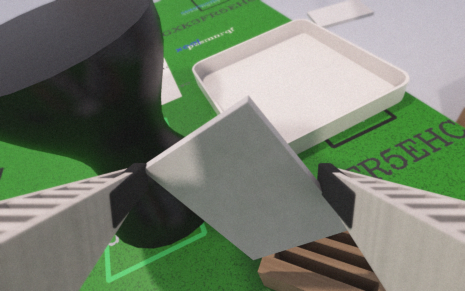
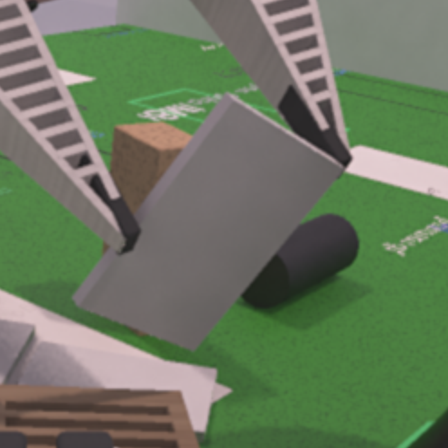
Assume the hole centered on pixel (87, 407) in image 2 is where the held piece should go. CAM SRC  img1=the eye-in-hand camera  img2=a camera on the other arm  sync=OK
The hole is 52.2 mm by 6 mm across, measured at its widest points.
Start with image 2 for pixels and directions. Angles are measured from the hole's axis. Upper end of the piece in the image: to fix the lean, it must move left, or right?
left

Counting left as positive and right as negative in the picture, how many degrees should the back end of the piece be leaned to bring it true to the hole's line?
30.2°

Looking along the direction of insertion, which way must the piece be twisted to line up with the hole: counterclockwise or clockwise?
clockwise

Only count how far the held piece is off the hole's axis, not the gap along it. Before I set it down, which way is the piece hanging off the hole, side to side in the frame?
Right

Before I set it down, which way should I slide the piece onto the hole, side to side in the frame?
Left

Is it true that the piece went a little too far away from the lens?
Yes

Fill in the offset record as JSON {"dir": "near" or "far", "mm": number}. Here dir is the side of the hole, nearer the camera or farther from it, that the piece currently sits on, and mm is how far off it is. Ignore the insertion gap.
{"dir": "far", "mm": 2.4}
